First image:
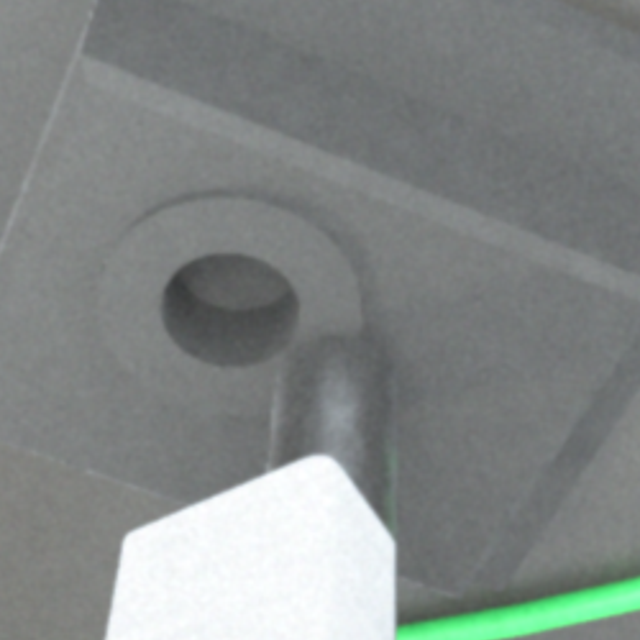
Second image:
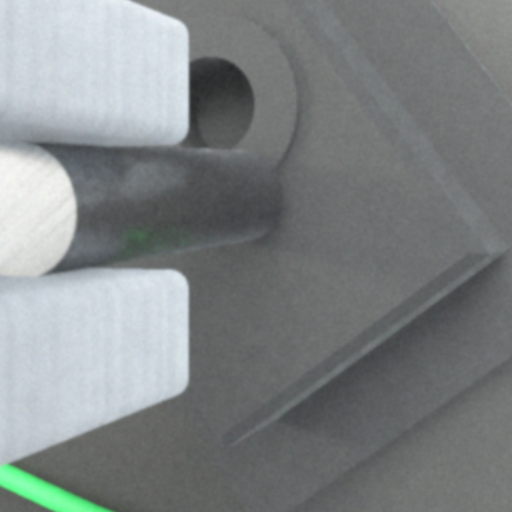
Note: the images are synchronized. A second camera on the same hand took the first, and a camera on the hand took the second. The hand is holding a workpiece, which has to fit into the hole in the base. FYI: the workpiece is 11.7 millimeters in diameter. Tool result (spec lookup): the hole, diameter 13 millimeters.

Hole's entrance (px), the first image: [230, 311]
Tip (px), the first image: [337, 383]
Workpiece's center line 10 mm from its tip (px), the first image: [333, 454]
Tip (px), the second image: [241, 195]
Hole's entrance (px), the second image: [208, 106]
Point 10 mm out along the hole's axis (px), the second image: [171, 97]
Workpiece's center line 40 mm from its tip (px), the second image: [42, 209]
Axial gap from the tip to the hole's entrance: 0.5 mm
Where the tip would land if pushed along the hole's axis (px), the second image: [242, 195]
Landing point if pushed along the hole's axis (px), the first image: [337, 380]
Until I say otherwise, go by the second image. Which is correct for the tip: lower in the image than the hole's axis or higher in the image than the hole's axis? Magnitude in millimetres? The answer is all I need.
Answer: Lower, 10.9 mm
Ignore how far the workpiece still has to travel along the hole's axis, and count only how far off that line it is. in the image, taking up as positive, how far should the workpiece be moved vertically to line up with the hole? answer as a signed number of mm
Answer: +10.9 mm
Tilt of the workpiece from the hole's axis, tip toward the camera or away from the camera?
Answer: Toward
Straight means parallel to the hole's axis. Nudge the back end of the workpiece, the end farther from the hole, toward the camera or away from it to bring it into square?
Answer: Toward the camera
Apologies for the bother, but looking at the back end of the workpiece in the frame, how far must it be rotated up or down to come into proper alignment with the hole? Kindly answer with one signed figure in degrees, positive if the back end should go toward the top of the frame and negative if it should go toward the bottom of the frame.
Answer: +3°
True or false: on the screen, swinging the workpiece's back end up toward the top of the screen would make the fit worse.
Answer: False
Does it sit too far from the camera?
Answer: No.
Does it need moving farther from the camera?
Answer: Yes.
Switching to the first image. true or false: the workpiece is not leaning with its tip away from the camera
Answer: true
